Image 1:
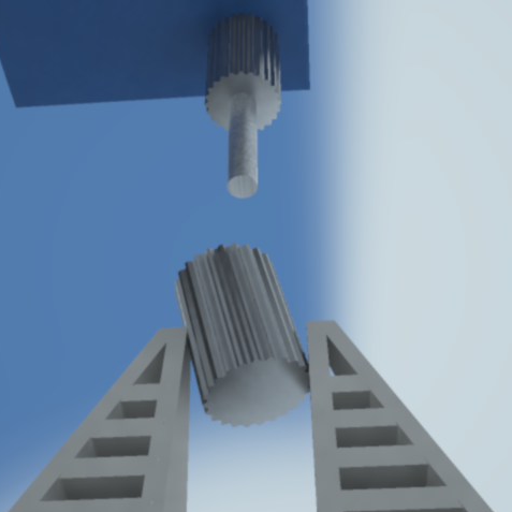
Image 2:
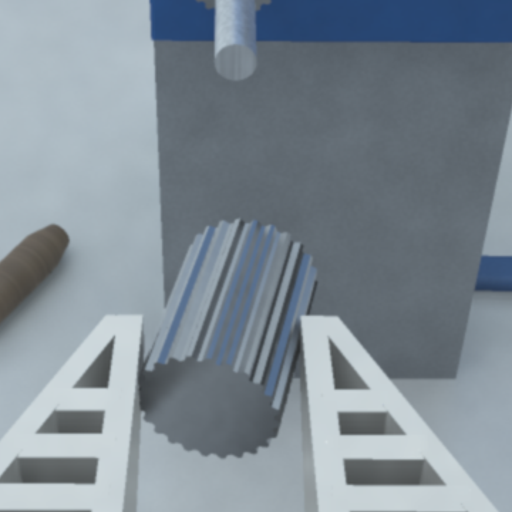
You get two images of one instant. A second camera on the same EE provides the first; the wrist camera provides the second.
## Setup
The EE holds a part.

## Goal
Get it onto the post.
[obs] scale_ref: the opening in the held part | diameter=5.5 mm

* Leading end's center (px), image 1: [224, 280]
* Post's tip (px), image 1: [242, 186]
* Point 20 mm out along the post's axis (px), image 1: [241, 273]
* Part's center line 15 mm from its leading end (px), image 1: [249, 362]
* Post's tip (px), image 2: [235, 62]
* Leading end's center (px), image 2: [252, 270]
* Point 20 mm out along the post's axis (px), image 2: [236, 163]
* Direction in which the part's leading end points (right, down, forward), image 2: [0.23, -0.64, 0.73]
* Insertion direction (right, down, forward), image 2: [0.00, -0.67, 0.75]
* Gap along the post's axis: 28.5 mm
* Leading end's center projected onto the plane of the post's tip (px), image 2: [248, 117]
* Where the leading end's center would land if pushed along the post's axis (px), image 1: [227, 150]
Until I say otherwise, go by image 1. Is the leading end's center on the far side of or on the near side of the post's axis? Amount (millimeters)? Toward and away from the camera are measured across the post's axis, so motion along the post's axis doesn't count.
7.9 mm to the near side
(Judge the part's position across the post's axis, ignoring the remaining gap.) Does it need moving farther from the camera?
Yes.
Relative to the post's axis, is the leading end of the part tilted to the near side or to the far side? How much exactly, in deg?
1 degree to the far side
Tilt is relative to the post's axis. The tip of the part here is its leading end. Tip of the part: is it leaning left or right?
Left.
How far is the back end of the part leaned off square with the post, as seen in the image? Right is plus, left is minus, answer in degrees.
13°
